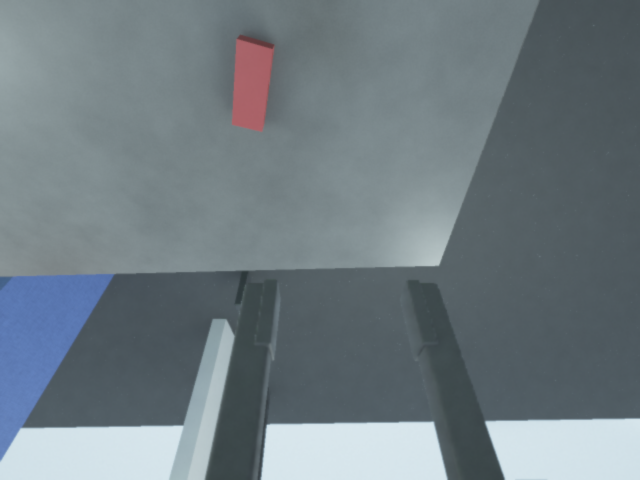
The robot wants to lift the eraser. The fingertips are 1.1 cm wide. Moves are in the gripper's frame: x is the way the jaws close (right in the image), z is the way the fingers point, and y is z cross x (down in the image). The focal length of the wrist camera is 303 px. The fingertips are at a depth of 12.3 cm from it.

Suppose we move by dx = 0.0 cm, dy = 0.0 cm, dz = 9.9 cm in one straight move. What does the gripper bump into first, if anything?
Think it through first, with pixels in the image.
Path of the gripper's tip: [341, 289] to [332, 161]
Height above the table: 14.3 cm to 4.4 cm
Nothing is in the way.
Answer: Nothing
